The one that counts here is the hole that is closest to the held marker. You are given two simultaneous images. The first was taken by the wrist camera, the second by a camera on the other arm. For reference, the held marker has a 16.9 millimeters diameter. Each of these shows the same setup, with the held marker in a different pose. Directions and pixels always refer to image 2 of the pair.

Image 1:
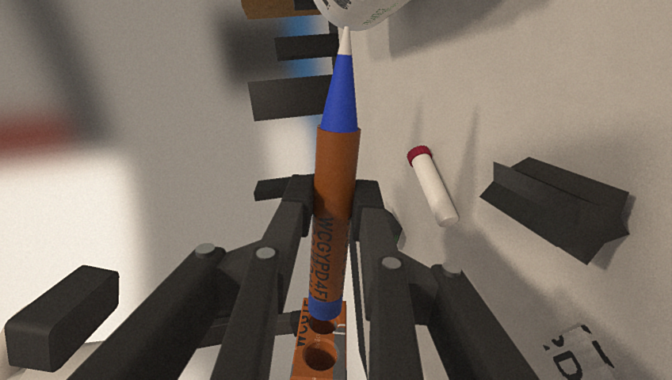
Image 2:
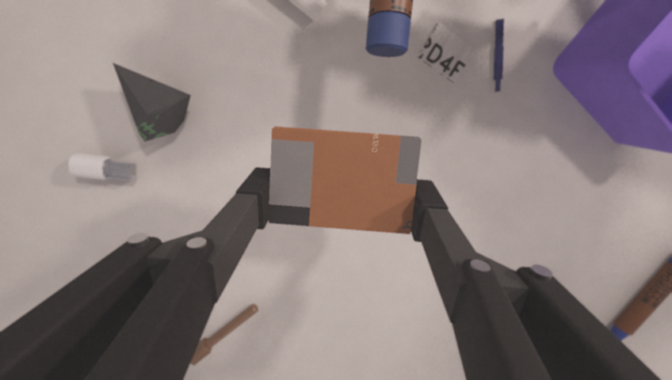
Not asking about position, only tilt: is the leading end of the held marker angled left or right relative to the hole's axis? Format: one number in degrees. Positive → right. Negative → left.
0
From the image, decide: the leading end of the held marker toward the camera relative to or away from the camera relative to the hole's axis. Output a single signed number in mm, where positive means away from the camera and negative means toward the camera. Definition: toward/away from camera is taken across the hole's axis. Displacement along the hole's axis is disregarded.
0.1
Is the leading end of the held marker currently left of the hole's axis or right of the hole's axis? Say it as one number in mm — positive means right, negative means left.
-0.1
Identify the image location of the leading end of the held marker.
(386, 52)
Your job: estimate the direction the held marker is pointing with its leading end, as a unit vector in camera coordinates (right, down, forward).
[-0.08, 0.98, 0.18]
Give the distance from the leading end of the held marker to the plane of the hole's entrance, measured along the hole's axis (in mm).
32.4 mm

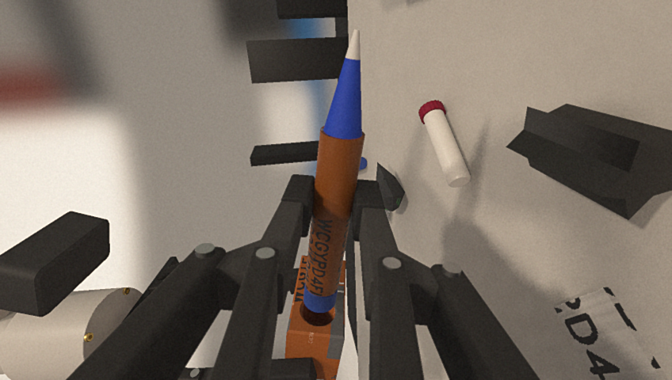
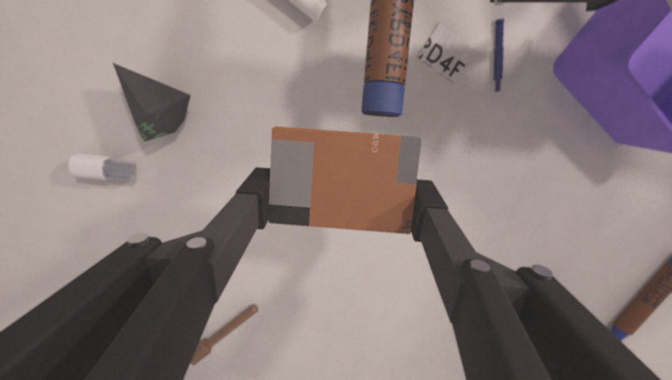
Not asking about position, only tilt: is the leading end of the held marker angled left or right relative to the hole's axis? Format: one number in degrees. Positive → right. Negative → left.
0
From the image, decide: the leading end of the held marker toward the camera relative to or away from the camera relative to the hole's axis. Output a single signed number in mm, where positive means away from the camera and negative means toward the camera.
-0.4
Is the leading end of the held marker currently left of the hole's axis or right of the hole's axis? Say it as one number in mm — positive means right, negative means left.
0.4
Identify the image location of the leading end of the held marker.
(381, 115)
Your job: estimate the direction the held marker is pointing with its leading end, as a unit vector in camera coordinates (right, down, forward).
[-0.07, 0.98, 0.18]
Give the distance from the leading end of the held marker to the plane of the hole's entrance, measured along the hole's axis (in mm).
7.7 mm

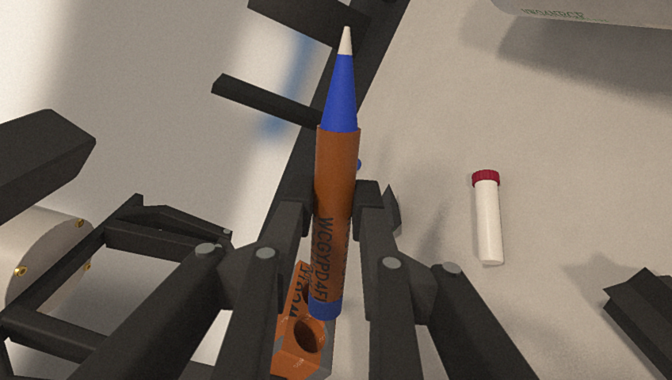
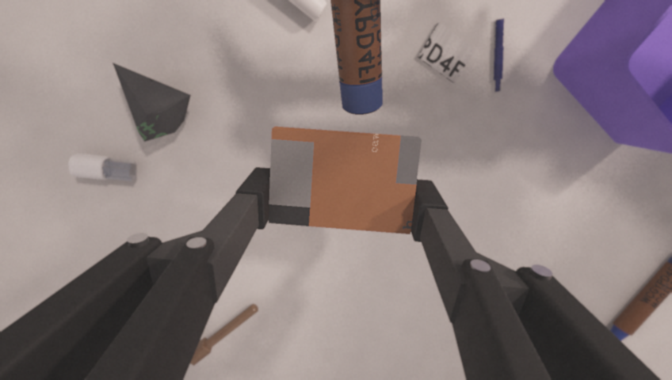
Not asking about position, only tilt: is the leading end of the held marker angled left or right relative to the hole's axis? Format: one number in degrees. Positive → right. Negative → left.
7
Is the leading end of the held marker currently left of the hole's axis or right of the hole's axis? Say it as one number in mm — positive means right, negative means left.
-7.7
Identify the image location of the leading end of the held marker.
(362, 106)
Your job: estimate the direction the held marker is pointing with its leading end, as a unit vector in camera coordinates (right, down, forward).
[0.12, 0.77, 0.63]
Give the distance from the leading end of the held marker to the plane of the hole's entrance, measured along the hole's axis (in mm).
10.7 mm
